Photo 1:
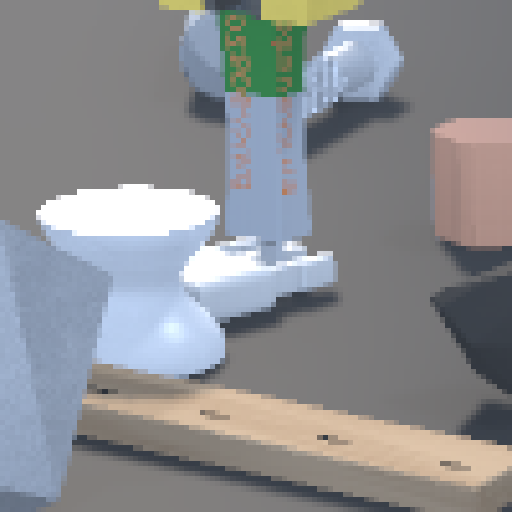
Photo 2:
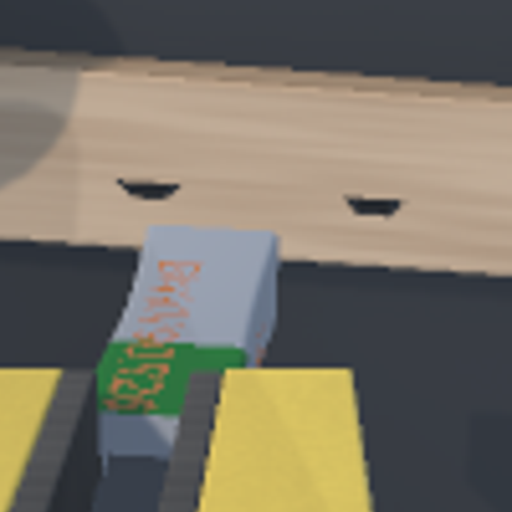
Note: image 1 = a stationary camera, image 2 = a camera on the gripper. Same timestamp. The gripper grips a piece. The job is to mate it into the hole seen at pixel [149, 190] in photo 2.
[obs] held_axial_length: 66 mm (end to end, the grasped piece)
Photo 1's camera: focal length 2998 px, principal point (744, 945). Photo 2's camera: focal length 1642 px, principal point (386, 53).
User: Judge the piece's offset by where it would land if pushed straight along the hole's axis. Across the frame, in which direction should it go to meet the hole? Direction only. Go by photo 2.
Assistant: left

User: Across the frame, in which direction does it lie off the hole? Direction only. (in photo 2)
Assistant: right

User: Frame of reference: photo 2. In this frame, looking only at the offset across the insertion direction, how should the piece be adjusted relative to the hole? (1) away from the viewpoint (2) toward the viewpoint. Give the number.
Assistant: 1

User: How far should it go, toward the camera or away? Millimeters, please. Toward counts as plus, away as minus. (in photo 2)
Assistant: -7.9 mm

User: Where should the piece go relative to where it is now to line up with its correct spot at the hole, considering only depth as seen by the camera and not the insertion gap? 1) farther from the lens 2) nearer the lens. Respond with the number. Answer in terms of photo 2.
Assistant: 1

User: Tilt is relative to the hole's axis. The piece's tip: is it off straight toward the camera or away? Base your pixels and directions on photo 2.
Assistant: Away, by 3°.

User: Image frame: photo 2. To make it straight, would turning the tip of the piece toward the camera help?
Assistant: Yes

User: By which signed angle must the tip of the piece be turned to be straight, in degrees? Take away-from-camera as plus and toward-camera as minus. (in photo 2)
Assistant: -3°
